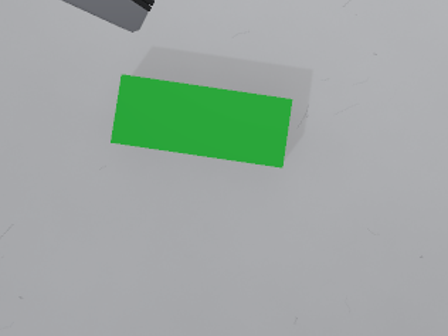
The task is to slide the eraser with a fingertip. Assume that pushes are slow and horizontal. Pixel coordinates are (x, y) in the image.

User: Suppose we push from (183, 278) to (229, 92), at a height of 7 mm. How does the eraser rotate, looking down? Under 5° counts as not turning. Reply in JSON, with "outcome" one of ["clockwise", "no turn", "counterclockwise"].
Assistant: {"outcome": "counterclockwise"}
